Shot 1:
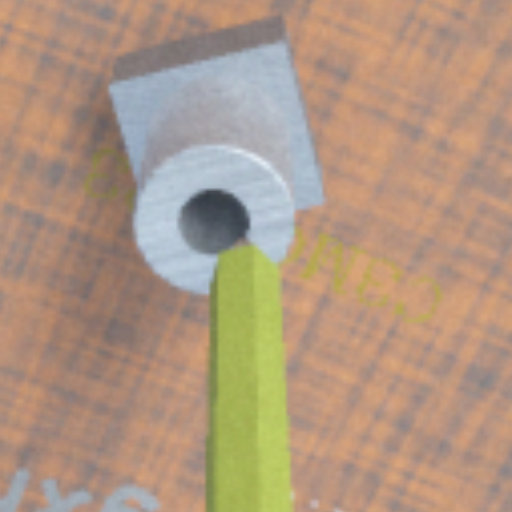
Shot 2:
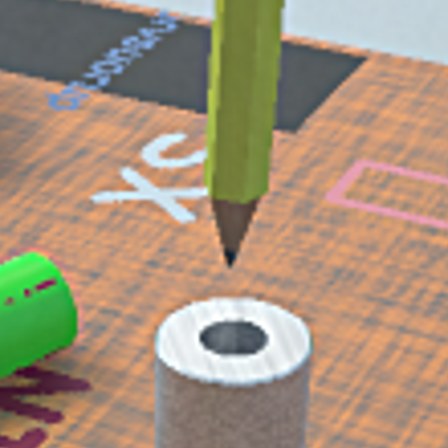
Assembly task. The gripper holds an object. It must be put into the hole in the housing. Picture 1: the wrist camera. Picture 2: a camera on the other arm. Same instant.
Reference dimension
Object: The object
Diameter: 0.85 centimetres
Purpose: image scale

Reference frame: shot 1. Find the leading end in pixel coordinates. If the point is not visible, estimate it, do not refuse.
(244, 240)

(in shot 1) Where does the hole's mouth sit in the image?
(213, 222)

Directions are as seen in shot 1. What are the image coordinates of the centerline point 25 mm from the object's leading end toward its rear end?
(245, 326)

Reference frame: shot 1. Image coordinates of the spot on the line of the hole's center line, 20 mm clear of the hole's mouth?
(210, 281)

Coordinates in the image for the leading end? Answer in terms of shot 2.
(229, 264)

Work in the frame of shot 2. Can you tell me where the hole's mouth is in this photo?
(234, 338)

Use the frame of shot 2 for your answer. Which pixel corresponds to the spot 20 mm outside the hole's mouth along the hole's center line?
(240, 199)

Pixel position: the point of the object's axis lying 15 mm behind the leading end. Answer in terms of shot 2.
(237, 156)

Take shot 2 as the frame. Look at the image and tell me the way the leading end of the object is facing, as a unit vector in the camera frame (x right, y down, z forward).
[-0.02, 0.74, 0.67]

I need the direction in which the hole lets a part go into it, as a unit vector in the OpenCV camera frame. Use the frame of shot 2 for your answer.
[0.01, 0.74, 0.68]

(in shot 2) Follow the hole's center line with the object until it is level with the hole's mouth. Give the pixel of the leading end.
(227, 322)

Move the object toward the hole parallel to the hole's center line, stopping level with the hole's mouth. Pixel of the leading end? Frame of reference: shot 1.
(244, 215)

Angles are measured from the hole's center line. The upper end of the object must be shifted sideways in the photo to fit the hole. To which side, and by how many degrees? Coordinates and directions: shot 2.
Left, 2°

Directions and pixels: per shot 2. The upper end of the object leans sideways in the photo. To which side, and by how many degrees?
Right, 2°

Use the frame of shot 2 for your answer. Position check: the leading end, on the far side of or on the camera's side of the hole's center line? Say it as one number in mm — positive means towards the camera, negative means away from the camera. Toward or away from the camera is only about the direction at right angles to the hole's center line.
-4

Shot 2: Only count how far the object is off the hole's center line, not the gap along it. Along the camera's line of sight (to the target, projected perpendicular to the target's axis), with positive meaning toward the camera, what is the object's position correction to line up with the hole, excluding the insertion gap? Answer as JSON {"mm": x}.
{"mm": 4}

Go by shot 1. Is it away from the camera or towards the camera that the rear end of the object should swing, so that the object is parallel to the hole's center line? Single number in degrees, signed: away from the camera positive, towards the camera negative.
-2

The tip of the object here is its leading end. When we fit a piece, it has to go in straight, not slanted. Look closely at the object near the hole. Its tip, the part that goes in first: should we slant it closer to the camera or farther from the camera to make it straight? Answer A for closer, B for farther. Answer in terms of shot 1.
B
